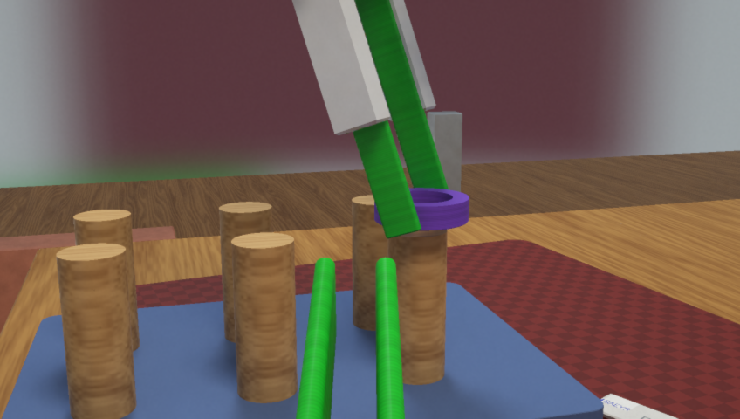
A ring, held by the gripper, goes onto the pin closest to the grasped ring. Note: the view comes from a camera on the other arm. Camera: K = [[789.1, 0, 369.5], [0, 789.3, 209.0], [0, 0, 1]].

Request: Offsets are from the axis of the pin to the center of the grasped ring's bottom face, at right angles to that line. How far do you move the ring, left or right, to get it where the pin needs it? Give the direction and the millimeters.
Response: 1.4 mm left

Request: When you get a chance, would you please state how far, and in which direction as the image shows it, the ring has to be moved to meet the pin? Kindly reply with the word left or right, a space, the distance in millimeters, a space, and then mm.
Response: left 1.4 mm
